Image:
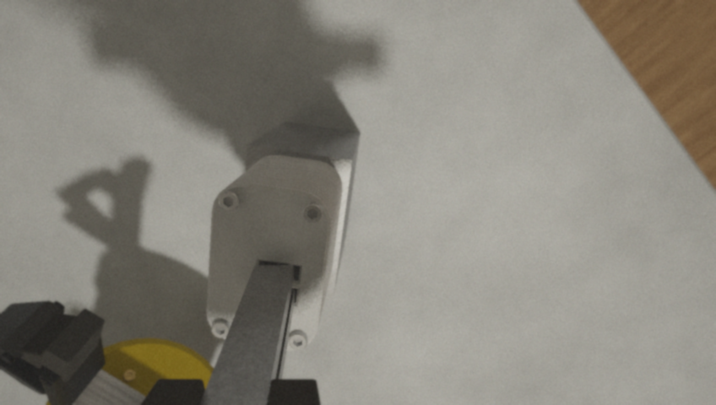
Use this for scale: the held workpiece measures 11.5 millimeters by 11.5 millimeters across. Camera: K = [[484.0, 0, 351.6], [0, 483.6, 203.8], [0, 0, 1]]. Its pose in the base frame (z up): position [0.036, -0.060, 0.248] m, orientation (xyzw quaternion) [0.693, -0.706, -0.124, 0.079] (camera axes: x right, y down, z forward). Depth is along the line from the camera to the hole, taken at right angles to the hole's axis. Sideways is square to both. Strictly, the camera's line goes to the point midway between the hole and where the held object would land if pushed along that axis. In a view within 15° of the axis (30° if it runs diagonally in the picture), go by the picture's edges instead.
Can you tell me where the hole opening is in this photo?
(277, 282)
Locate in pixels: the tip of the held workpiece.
(274, 283)
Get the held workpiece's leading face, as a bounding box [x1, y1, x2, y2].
[254, 265, 294, 300]
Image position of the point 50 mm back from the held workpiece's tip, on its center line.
(246, 390)
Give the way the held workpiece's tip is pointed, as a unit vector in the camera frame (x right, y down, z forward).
[-0.04, -0.27, 0.96]
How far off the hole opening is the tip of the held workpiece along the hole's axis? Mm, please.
1.8 mm
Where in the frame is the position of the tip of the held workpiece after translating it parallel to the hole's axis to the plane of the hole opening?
(276, 280)
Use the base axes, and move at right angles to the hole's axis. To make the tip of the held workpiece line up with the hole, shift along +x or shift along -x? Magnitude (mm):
-x, 0.8 mm
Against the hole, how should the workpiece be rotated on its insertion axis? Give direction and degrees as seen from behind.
Clockwise 8°
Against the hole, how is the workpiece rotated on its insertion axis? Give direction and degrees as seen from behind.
Anticlockwise 8°
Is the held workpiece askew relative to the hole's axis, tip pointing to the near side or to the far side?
far side
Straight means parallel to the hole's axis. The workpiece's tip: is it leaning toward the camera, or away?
away
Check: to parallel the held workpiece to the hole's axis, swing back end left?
yes
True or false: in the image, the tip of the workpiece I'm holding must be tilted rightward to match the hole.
True
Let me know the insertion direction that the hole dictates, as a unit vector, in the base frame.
[0.00, 0.00, -1.00]
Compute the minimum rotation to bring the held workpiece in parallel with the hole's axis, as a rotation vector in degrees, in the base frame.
[-6, -1, 0]
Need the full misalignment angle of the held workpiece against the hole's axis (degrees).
6°
